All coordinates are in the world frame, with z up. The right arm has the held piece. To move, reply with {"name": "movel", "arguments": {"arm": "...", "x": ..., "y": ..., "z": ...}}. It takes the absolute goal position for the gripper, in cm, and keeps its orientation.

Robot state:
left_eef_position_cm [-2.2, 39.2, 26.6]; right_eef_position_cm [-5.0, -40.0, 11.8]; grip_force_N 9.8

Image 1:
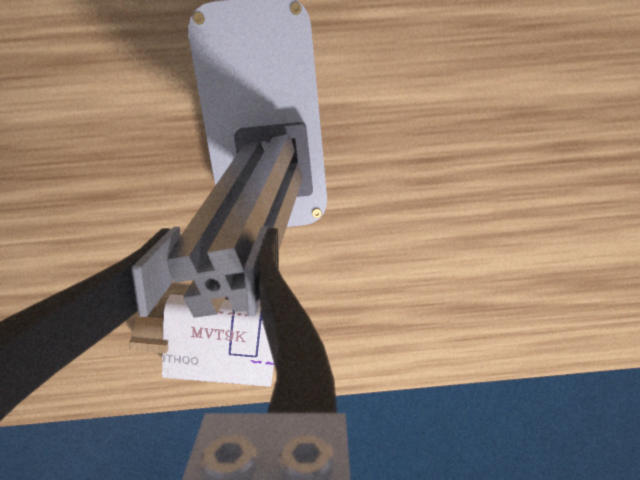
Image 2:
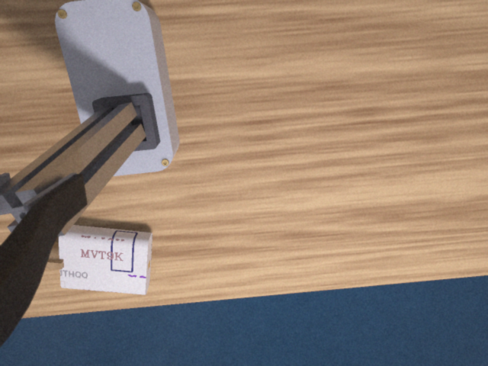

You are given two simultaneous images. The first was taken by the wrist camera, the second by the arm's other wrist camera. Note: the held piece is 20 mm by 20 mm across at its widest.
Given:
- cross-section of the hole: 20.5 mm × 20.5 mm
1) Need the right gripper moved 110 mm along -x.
{"name": "movel", "arguments": {"arm": "right", "x": -16.0, "y": -40.0, "z": 11.8}}
